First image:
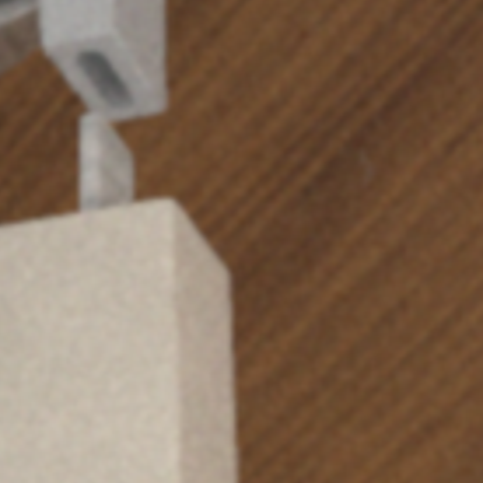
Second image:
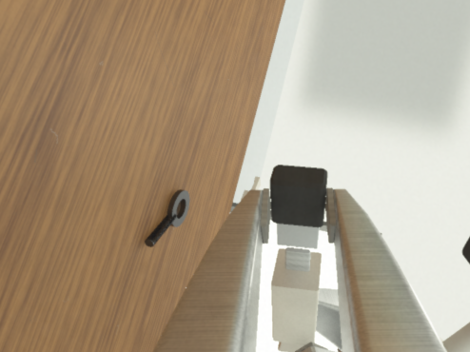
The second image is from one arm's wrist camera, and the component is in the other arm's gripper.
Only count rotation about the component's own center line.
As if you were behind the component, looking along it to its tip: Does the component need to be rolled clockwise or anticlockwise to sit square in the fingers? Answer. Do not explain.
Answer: Clockwise
